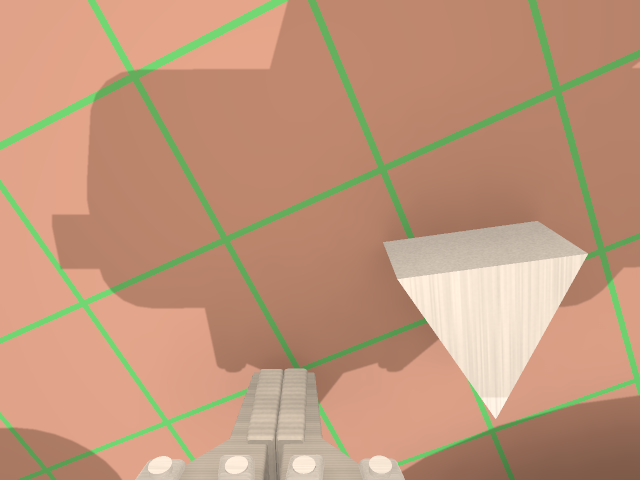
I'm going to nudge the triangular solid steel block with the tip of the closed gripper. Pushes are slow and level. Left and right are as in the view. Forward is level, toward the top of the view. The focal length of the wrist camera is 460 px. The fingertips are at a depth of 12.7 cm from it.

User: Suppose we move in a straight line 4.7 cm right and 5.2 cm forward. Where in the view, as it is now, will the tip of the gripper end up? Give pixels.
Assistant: (474, 219)

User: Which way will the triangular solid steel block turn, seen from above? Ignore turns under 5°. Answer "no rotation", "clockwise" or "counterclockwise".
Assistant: clockwise
